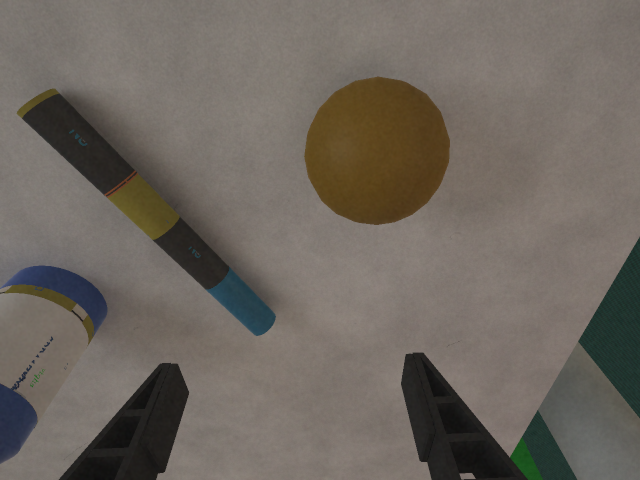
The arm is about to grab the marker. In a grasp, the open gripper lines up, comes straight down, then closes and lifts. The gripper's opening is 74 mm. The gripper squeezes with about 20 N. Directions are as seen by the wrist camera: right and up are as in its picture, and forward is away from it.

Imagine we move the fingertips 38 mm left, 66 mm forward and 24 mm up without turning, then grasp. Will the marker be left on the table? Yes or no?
No

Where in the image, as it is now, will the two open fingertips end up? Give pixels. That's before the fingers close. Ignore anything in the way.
[160, 282] and [300, 277]
